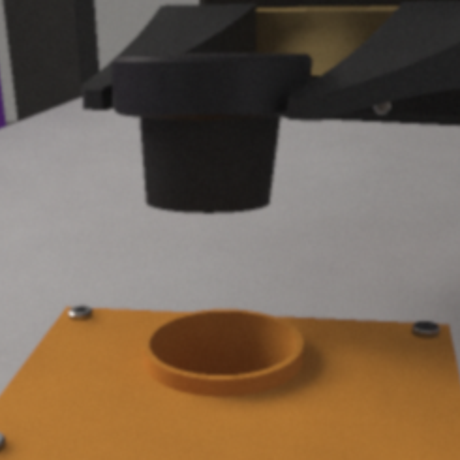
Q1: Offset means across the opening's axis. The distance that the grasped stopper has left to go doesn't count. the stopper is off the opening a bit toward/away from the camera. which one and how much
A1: away, 27 mm

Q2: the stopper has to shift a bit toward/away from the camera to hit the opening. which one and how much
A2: toward, 27 mm

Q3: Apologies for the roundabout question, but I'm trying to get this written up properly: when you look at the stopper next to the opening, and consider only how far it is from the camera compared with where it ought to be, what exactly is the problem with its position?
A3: It's too far from the camera

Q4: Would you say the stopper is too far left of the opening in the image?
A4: Yes

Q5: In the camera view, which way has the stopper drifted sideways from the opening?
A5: To the left

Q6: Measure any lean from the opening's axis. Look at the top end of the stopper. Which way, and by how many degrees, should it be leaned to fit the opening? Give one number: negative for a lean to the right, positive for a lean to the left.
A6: +2°

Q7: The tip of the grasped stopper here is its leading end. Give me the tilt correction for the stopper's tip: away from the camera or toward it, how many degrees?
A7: Away from the camera, 7°
